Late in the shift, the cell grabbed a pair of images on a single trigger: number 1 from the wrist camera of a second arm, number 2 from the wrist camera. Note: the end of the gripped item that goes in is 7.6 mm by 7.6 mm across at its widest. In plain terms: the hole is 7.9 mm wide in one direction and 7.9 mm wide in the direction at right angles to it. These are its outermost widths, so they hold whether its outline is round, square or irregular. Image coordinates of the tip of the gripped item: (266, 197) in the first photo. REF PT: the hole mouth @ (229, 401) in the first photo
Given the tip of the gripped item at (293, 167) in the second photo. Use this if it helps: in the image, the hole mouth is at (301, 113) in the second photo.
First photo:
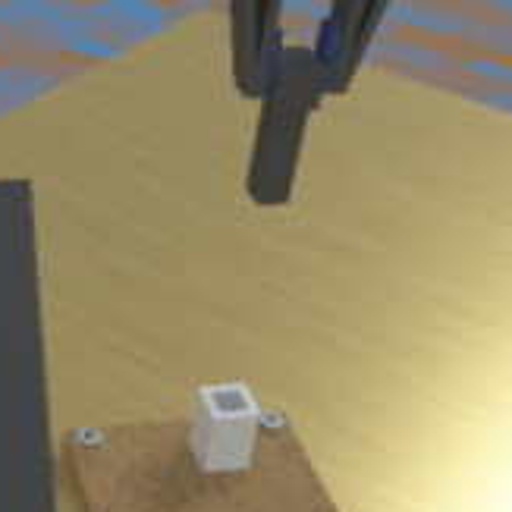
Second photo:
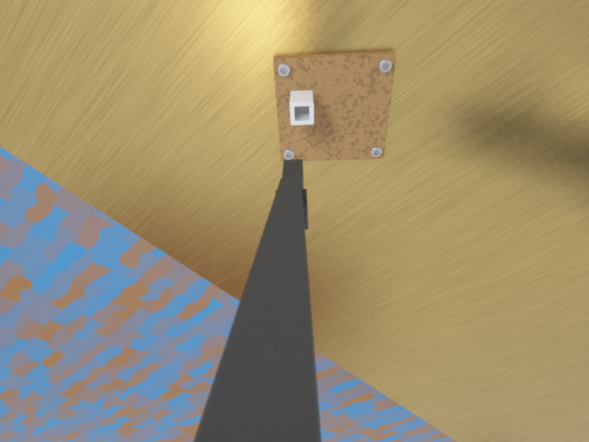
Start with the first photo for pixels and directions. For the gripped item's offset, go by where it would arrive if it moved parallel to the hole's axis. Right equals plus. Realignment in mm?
1.2 mm
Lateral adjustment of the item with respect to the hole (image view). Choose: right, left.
Right
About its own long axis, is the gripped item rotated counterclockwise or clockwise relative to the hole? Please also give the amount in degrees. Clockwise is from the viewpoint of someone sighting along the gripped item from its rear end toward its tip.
1° counterclockwise
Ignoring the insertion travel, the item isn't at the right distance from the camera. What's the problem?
It's too far from the camera.
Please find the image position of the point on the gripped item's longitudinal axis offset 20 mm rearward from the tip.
(282, 117)
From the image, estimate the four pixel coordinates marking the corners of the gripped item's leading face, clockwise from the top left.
(247, 190), (274, 188), (286, 204), (257, 206)
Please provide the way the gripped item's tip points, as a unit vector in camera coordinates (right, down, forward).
[-0.06, 0.78, 0.62]
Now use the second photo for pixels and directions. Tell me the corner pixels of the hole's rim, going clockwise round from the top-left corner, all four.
(294, 106), (309, 105), (309, 120), (294, 120)
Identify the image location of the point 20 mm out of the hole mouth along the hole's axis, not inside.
(301, 129)
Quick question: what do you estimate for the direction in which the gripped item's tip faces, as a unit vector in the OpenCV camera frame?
[0.02, -0.62, 0.79]
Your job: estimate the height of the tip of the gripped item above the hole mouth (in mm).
56.9
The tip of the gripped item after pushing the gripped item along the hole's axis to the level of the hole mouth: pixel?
(296, 113)
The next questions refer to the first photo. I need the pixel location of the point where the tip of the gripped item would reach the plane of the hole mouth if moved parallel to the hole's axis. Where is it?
(226, 393)
